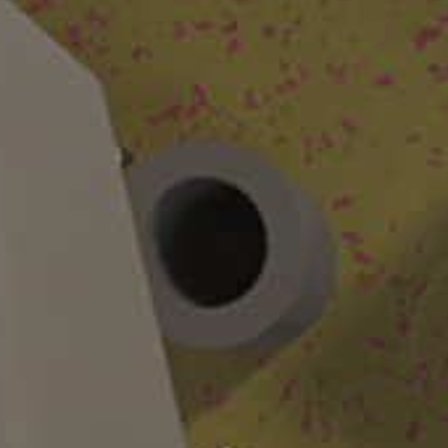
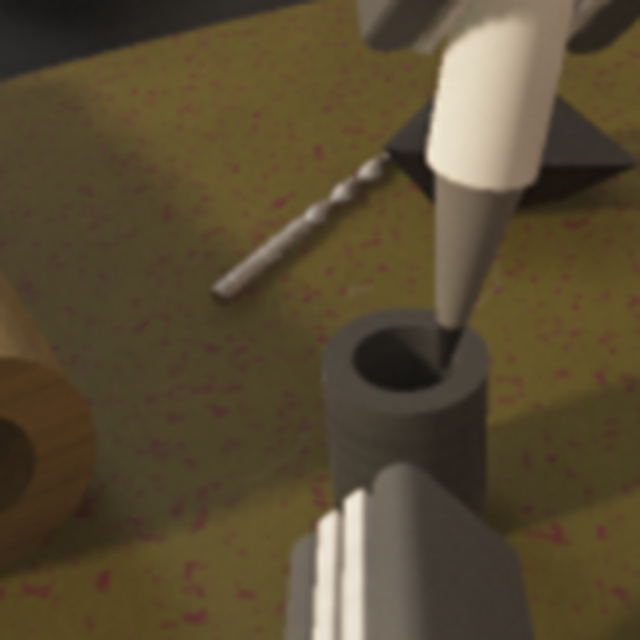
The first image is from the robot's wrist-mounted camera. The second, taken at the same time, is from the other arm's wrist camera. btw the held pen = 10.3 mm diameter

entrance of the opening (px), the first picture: (204, 241)
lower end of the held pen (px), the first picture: (129, 157)
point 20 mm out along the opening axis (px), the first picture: (155, 225)
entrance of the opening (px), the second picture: (405, 357)
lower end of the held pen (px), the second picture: (443, 366)
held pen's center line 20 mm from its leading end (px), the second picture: (476, 194)
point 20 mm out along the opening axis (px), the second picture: (401, 202)
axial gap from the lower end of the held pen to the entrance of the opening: 5.4 mm
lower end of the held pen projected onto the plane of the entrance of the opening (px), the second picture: (443, 406)
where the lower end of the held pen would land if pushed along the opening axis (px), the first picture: (143, 164)
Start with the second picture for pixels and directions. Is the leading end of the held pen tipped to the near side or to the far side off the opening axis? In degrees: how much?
4° to the near side
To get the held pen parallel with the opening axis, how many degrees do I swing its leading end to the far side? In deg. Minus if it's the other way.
4
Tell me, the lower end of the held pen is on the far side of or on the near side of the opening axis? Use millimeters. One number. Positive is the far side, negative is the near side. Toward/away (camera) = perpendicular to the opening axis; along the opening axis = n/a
-8.2
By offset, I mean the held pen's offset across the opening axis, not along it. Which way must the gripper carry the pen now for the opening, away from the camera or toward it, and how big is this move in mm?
Away from the camera, 8.2 mm.
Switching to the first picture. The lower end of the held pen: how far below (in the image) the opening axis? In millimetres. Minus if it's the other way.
-7.2
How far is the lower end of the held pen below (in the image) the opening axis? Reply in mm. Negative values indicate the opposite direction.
-7.2
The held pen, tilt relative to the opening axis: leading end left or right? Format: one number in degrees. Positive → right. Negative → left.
8
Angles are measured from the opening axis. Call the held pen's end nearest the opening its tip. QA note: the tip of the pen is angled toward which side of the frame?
Right
